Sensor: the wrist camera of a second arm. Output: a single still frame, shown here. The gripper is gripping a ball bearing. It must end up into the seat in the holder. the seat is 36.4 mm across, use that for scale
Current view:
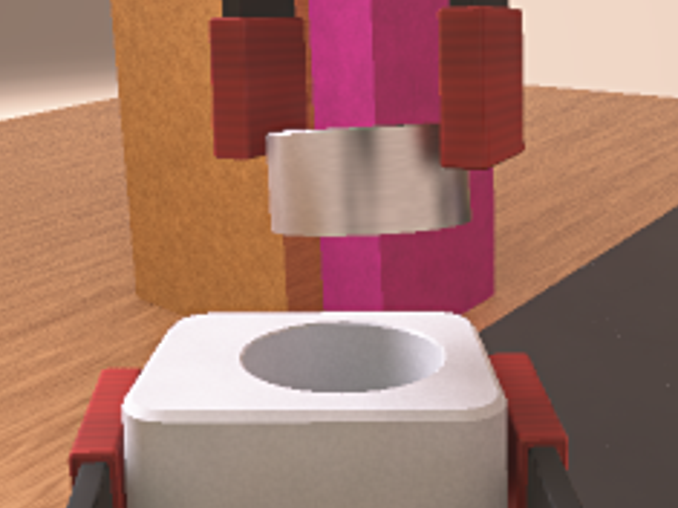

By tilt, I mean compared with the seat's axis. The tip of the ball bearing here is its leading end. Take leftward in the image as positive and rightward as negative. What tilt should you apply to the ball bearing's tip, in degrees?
2.2°
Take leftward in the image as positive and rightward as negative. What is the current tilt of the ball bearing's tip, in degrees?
-2.2°
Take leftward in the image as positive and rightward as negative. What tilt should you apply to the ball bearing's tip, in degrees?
2.2°
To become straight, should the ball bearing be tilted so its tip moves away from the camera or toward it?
It should be tilted so its tip moves away from the camera.
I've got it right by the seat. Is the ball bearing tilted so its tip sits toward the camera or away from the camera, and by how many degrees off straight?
Tip toward the camera, 6.1°
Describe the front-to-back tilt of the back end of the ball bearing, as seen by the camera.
Leaning away from the camera
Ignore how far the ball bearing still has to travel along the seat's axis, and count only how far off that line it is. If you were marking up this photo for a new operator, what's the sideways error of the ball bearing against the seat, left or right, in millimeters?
Right, 5.7 mm
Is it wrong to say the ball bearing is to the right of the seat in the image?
No
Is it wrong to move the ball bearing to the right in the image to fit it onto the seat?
Yes
